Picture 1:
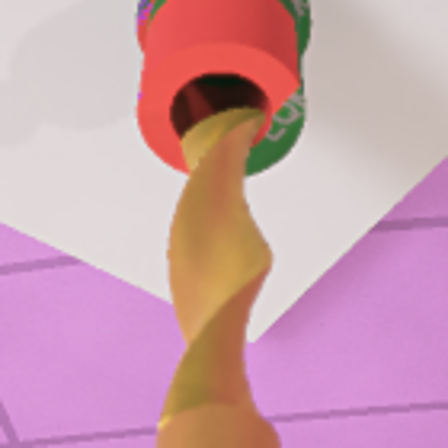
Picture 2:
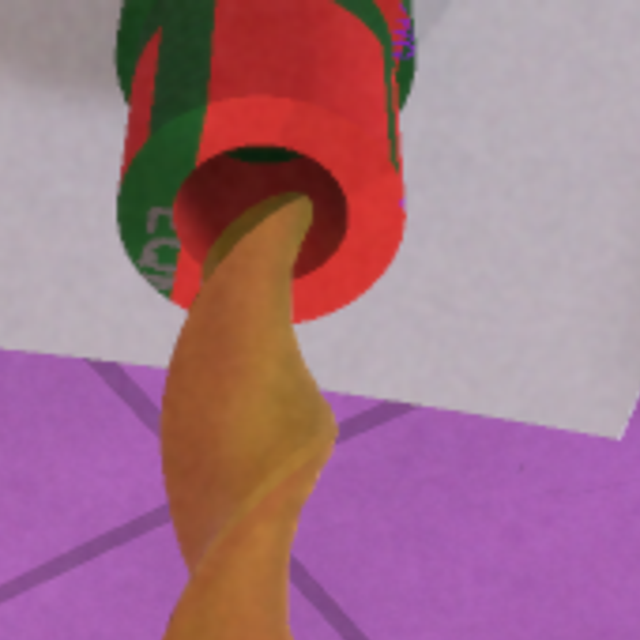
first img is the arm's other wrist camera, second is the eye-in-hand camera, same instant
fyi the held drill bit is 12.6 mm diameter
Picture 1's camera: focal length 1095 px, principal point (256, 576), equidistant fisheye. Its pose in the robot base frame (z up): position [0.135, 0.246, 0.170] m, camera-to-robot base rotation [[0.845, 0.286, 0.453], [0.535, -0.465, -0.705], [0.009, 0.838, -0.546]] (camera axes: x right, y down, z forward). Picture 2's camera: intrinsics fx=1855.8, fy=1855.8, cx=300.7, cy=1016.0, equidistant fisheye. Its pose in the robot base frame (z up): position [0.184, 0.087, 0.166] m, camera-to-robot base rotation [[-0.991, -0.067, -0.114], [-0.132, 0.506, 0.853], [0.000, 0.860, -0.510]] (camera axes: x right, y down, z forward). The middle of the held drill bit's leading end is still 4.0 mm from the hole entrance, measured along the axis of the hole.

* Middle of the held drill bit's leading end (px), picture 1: (222, 131)
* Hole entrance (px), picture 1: (220, 114)
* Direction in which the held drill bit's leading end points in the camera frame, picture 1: [-0.01, -0.84, 0.54]
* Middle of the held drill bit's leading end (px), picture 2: (255, 245)
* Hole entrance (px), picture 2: (261, 216)
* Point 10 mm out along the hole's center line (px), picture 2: (258, 289)
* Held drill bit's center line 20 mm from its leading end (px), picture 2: (250, 406)
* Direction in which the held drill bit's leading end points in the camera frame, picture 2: [0.00, -0.86, 0.51]
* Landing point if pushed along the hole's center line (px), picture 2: (256, 216)
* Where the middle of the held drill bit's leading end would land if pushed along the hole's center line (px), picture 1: (223, 115)
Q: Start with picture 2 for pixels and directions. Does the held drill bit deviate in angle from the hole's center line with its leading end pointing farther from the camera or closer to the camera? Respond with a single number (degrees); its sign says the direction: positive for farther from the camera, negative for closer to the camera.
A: 0
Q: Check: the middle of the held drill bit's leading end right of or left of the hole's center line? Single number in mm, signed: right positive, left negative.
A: -0.4
